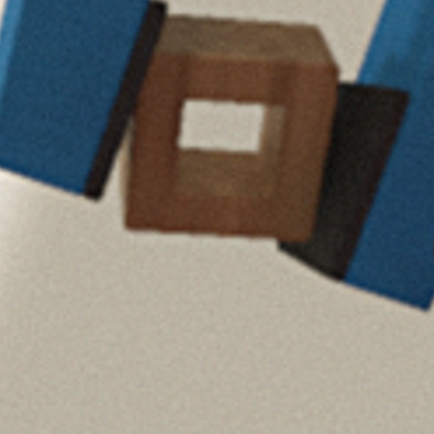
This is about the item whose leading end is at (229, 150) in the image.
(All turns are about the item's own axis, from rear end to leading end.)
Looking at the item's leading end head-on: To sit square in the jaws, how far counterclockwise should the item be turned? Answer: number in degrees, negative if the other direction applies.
-16.6
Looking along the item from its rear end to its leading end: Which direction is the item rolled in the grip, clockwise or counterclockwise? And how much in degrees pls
clockwise, 16.6°
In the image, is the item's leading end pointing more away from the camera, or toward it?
toward
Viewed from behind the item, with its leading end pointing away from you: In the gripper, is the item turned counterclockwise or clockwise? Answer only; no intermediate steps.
clockwise
